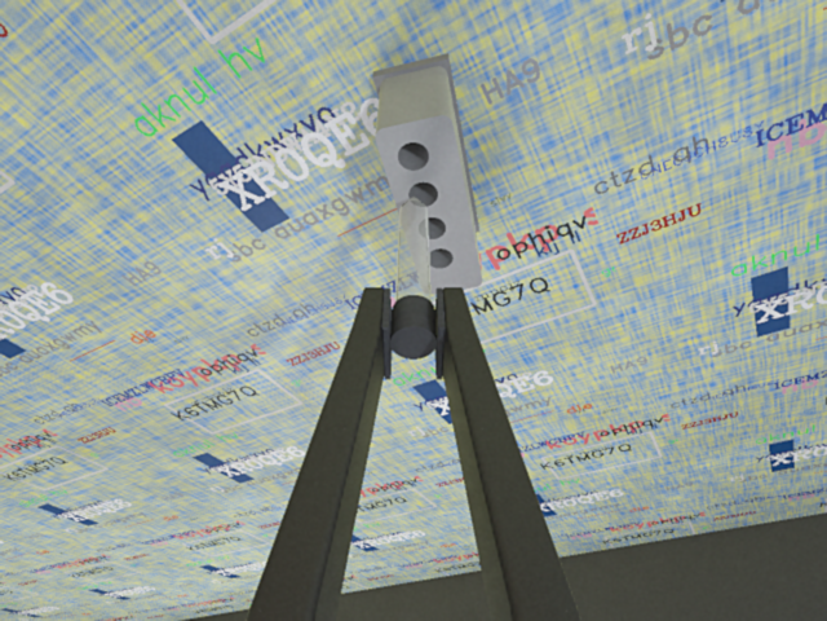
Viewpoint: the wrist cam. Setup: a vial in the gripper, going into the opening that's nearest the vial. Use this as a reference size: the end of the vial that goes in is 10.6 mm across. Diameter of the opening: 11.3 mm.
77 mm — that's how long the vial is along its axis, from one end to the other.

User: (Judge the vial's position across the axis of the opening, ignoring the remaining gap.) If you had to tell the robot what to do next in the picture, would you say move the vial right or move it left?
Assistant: I'd say move it right.
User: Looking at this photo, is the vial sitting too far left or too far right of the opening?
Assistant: It's sitting too far left.
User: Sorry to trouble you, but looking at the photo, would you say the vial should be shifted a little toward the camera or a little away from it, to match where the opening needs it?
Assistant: toward
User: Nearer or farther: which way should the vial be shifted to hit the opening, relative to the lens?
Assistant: Nearer
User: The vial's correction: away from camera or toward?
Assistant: Toward the camera.
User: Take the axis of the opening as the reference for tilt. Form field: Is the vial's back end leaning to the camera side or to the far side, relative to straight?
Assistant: The back end leans 5.5° to the camera side.
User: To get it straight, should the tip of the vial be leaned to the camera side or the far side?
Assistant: Lean it 5.5° to the camera side.
